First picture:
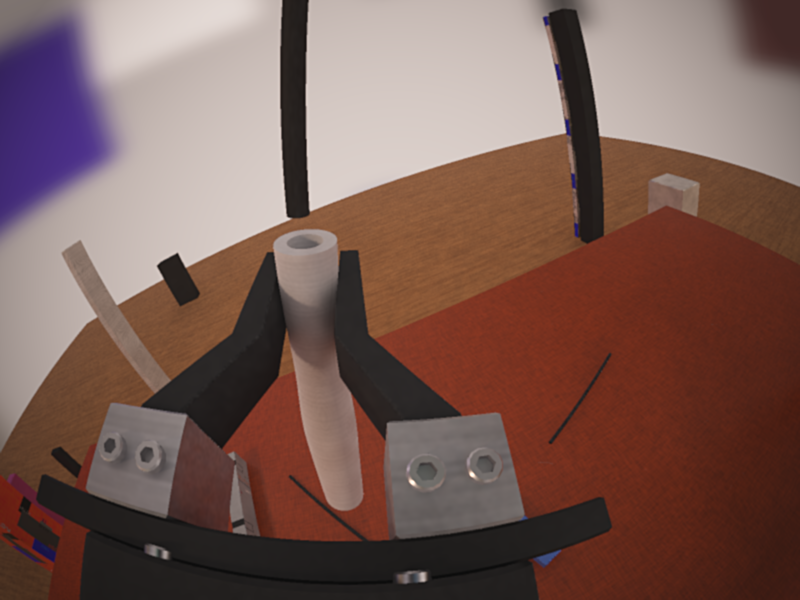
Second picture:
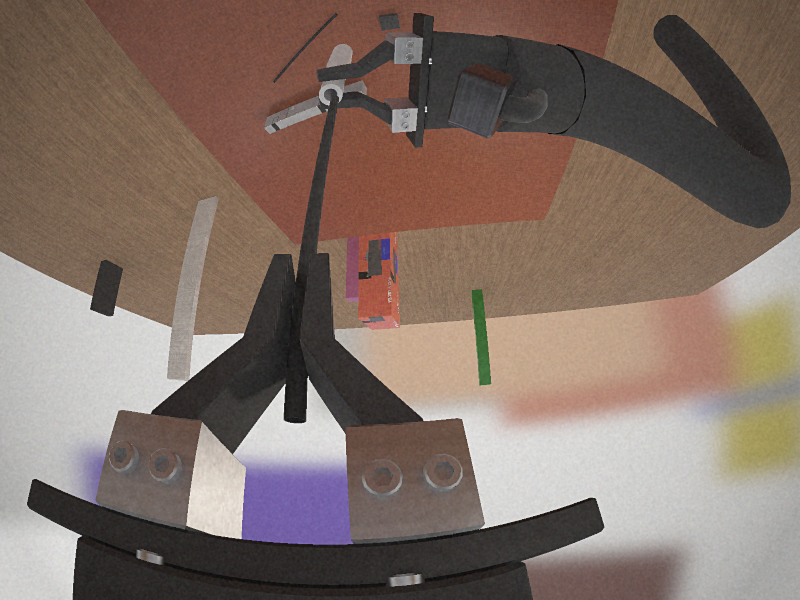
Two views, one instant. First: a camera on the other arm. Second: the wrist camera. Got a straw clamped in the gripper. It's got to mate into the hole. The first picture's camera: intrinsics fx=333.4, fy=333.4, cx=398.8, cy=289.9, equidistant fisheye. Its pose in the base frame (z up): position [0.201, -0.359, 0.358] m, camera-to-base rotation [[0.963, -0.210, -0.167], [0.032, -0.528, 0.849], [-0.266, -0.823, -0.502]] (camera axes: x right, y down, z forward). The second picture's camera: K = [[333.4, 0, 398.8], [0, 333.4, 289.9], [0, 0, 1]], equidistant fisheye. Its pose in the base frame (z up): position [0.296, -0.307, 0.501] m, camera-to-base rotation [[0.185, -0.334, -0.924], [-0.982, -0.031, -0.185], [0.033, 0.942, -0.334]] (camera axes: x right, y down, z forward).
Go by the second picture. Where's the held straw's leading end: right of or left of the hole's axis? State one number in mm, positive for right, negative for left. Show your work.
Tip at (335, 99), hole at (330, 94)
Gap along the axis ≈ 7.1 mm
Pushed straight in, it lands at (335, 95)
Its miss has a component of 5.2 px right
Scale that way ≈ 1.7 px/mm
Offset = 5.2 / 1.7 = 3.1 mm
Answer: 3.1
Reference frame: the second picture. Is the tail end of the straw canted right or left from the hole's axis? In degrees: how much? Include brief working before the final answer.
Tip at (335, 99)
50 mm back along its center line: (327, 136)
If it were straight, that would be at (327, 136)
The difference has a component of 0.0 px left
At about 2.25 px/mm, that's 0.0 / 2.25 = 0.0 mm
Its tail end leans asin(0.0 / 50) = 0° that way
Answer: 0°
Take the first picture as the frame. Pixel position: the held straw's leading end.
(298, 214)
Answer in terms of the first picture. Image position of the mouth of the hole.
(305, 241)
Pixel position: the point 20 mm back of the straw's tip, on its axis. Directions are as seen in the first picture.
(293, 112)
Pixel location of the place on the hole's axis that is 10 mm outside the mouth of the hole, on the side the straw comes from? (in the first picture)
(301, 196)
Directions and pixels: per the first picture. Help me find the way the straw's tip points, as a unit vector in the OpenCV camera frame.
[-0.05, 0.85, 0.53]
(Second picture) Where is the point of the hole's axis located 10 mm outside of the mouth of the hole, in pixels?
(329, 100)
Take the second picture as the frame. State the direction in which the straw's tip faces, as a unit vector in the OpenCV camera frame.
[-0.09, -0.79, 0.60]
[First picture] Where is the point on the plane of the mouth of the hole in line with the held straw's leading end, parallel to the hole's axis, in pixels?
(301, 247)
